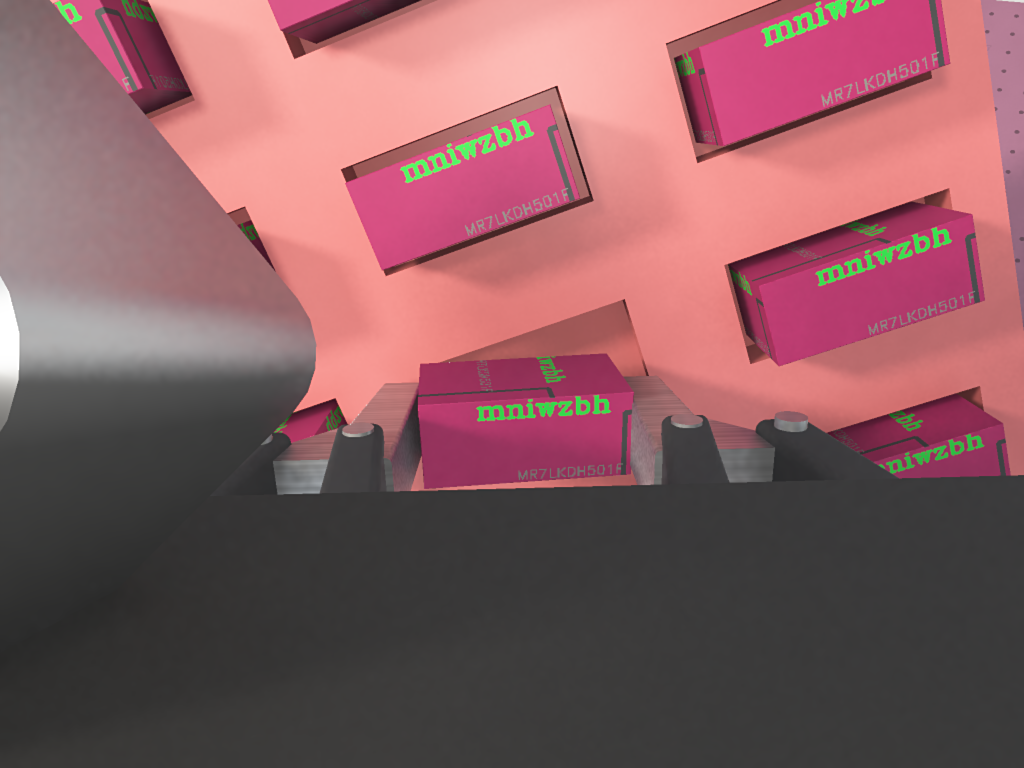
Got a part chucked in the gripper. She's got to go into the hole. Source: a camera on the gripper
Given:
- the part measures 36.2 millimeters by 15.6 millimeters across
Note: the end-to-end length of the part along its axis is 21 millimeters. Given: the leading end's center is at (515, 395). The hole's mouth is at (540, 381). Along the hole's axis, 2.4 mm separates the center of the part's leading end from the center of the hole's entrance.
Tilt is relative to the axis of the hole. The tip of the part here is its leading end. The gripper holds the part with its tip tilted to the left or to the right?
The tip is tilted to the left.
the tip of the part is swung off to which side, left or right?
left
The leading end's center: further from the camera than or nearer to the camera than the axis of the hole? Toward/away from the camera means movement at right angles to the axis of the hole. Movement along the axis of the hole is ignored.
Further
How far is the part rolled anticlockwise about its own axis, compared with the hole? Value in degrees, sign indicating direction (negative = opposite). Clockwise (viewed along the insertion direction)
-18
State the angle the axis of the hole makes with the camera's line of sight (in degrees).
20°
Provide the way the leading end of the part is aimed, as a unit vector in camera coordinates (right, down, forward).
[-0.10, -0.35, 0.93]
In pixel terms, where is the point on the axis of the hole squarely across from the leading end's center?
(540, 385)
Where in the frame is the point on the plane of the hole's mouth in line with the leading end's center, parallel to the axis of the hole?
(515, 391)
